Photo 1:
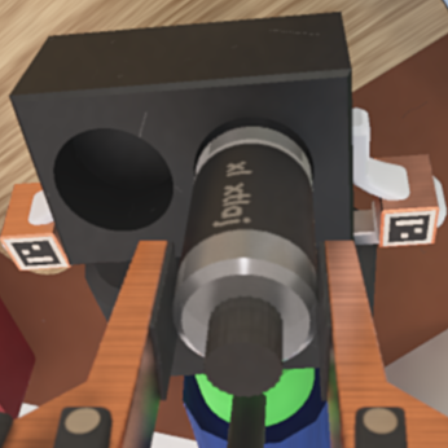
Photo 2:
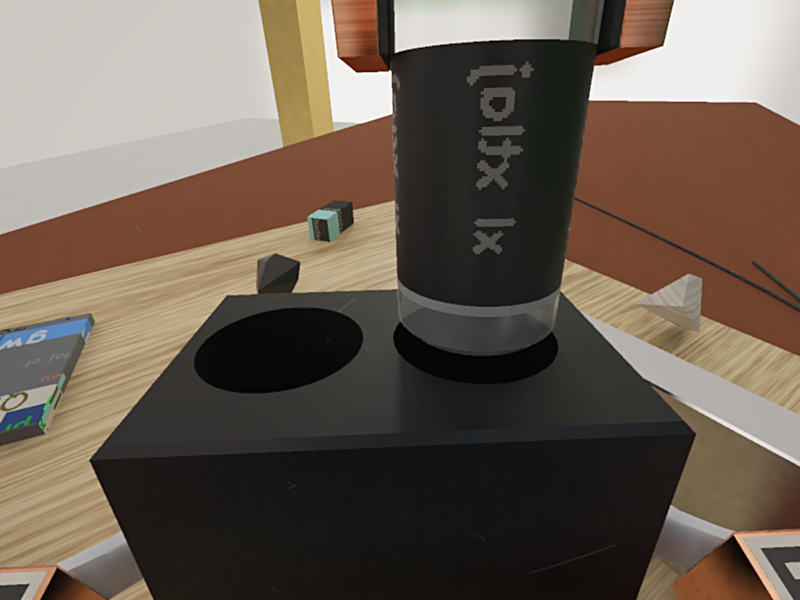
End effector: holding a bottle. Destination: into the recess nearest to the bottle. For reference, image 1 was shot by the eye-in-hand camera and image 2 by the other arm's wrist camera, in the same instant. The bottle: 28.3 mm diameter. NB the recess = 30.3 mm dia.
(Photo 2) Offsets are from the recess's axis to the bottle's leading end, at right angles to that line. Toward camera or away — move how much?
1 mm toward the camera.
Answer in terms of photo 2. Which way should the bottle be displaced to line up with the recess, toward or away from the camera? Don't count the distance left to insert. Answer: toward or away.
toward
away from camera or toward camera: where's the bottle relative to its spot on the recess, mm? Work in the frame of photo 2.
away from camera, 1 mm
